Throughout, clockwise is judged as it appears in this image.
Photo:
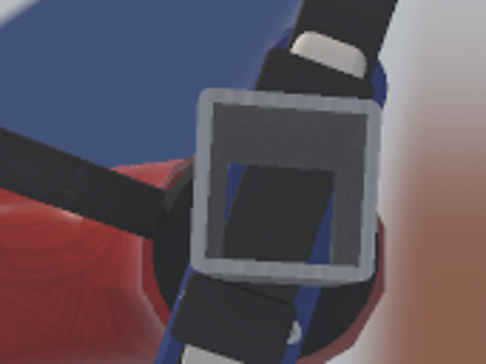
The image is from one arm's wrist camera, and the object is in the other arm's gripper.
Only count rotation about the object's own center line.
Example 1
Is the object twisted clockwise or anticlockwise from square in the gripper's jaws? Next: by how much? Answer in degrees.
anticlockwise, 16 degrees
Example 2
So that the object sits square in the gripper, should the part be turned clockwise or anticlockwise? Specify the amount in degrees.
clockwise, 16 degrees
